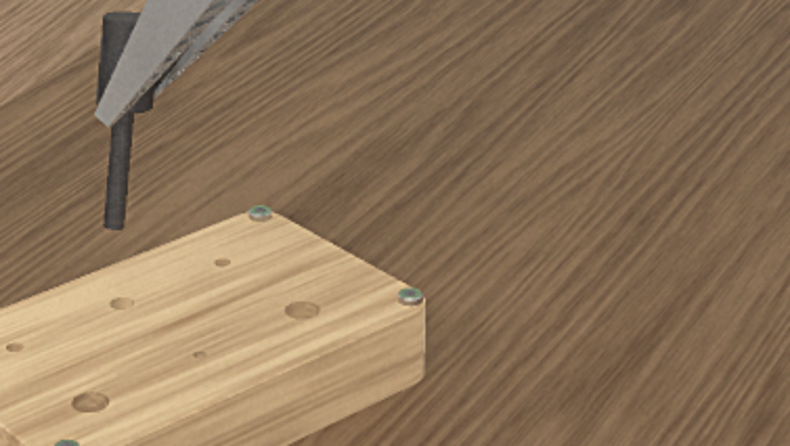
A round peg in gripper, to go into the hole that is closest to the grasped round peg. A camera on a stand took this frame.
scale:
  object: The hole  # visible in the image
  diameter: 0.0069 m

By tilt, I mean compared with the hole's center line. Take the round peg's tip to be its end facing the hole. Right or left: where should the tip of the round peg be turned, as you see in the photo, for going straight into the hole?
right
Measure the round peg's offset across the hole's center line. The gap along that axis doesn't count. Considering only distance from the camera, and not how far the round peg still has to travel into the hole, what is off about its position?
It is too close to the camera
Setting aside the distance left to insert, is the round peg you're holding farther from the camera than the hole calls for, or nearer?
Nearer
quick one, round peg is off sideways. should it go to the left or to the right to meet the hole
to the right
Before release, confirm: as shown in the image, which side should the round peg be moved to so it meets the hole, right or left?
Right
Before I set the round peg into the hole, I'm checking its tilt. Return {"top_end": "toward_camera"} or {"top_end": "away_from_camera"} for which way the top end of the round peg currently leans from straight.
{"top_end": "away_from_camera"}
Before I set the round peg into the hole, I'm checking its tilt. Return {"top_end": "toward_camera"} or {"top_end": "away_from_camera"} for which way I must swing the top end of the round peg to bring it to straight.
{"top_end": "toward_camera"}
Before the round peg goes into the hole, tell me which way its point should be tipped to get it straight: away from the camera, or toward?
Away
